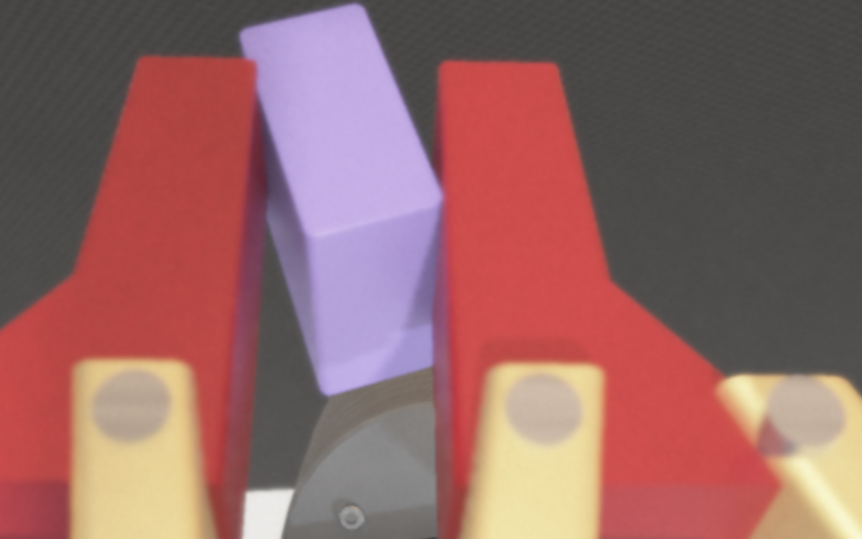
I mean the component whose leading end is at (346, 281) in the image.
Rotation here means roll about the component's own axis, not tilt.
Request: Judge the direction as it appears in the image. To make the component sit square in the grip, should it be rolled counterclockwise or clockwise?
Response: clockwise
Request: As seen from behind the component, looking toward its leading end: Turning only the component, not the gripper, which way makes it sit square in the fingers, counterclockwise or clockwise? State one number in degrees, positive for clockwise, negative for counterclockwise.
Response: 17
